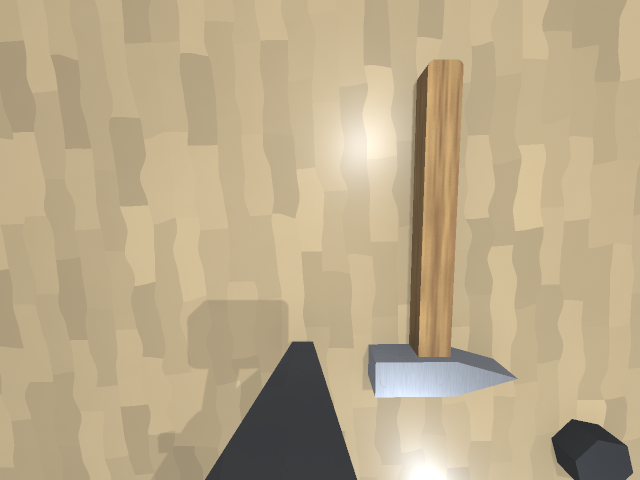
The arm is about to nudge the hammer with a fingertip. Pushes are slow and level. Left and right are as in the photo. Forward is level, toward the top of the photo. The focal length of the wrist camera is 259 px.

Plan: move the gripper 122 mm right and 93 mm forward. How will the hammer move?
It slides, and turns clockwise by about 30° (seen from above).

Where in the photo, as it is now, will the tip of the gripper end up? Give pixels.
(496, 202)

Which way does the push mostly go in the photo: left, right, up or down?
right

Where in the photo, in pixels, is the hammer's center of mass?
(426, 351)
